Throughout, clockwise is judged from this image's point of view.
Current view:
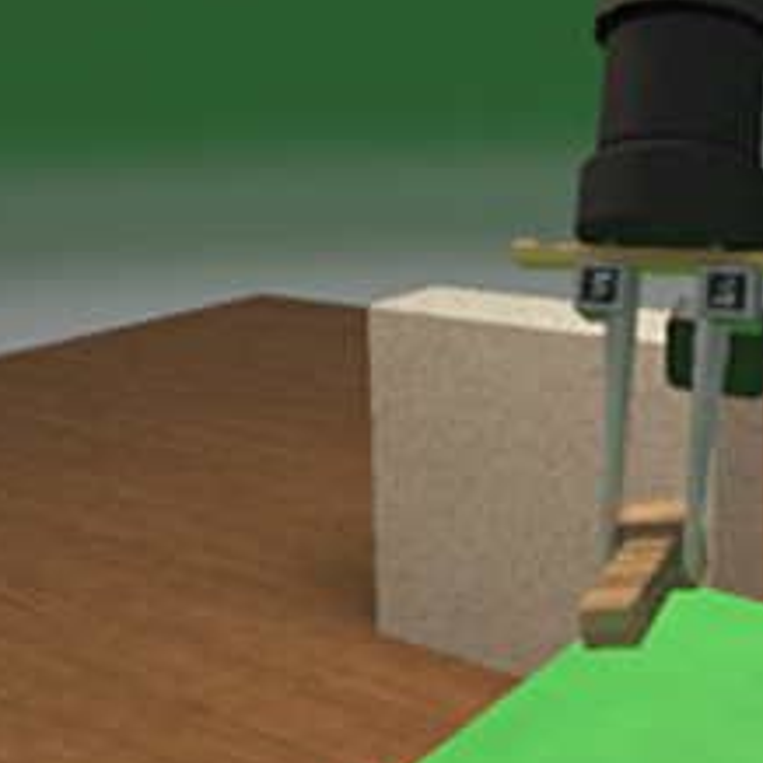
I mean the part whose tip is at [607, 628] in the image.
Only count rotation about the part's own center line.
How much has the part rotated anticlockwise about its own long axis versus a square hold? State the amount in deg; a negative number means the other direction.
11
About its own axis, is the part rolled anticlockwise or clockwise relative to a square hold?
Anticlockwise
